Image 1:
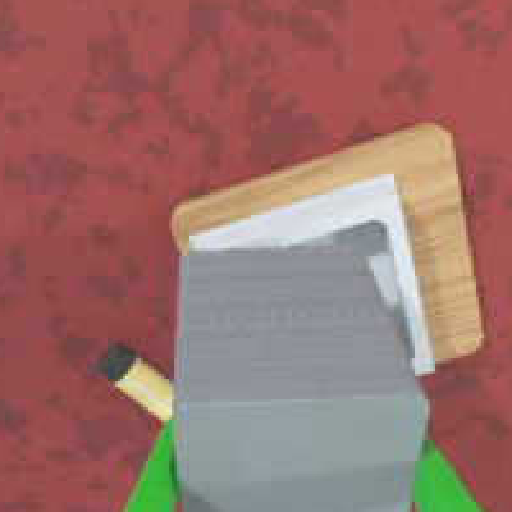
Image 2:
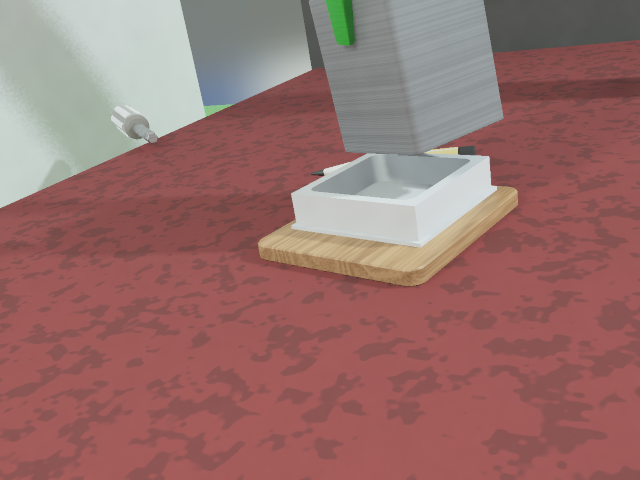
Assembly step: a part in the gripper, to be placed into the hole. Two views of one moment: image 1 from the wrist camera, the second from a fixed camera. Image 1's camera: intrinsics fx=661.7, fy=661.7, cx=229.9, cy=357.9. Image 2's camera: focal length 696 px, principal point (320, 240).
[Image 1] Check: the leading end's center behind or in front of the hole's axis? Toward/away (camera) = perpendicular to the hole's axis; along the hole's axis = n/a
In front
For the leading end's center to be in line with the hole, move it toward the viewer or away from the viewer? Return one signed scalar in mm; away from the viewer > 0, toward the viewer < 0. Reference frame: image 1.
+9
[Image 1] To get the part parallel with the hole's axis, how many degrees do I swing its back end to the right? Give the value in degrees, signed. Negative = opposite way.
-1
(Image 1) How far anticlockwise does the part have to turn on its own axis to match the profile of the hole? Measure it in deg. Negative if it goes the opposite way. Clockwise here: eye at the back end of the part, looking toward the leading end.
+17
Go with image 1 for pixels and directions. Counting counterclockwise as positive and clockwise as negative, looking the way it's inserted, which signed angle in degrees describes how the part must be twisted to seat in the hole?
17°
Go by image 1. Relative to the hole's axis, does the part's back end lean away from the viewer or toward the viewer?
Away
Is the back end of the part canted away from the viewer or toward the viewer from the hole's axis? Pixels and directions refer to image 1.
Away
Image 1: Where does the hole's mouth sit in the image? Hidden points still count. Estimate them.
(320, 317)
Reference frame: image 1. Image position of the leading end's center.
(271, 324)
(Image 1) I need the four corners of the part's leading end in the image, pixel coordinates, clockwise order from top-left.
(178, 250), (365, 242), (350, 388), (190, 395)
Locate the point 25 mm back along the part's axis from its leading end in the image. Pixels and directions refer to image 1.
(278, 370)
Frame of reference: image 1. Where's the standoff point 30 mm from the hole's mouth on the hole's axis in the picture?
(330, 360)
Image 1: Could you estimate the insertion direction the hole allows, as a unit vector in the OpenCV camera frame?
[0.01, -0.51, 0.86]
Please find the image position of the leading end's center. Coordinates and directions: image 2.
(422, 135)
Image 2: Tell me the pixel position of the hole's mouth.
(390, 174)
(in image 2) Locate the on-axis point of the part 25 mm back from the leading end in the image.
(411, 84)
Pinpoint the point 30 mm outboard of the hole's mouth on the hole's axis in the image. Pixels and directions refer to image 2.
(383, 114)
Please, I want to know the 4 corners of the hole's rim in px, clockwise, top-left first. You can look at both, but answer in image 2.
(306, 190), (375, 154), (473, 159), (410, 200)
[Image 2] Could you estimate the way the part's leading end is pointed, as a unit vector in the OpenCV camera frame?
[0.25, 0.92, 0.31]
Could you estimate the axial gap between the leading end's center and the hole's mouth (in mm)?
15 mm
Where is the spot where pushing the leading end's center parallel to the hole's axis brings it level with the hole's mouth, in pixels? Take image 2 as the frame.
(425, 165)
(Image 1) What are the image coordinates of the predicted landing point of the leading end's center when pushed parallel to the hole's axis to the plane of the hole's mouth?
(269, 304)
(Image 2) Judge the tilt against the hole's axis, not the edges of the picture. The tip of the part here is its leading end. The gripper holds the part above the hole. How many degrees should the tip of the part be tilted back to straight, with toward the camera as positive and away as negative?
-3°
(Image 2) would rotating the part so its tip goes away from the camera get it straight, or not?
yes
